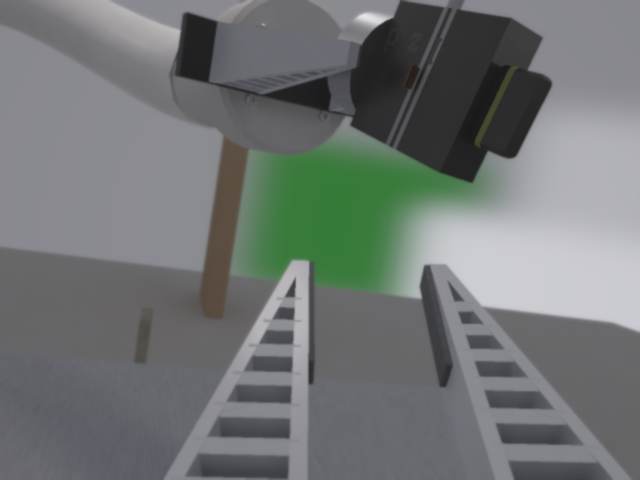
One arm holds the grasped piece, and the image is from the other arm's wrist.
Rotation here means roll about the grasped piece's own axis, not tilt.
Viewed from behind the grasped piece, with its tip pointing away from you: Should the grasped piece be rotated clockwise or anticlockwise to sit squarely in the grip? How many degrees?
5° clockwise
